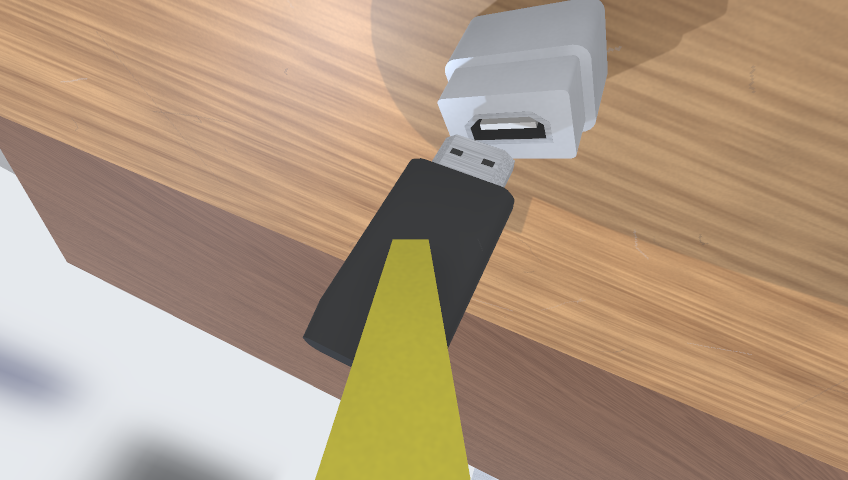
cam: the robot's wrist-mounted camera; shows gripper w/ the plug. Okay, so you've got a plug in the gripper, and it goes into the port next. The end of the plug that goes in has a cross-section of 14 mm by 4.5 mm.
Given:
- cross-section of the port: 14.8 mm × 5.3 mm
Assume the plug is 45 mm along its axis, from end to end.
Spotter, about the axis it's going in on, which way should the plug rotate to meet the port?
Counterclockwise

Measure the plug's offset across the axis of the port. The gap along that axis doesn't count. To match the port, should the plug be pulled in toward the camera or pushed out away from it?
Pulled in

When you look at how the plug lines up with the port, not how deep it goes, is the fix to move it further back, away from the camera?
No

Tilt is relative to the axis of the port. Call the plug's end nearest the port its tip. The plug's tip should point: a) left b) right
a

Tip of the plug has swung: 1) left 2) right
2

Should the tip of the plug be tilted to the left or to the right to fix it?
The tip should be tilted to the left.

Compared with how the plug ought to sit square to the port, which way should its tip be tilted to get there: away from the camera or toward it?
Away from the camera

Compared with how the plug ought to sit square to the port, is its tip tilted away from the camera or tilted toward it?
Toward it

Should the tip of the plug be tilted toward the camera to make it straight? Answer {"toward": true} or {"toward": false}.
{"toward": false}

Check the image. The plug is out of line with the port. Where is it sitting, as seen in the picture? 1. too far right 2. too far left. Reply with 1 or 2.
2

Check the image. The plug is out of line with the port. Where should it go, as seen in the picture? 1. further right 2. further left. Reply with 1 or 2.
1
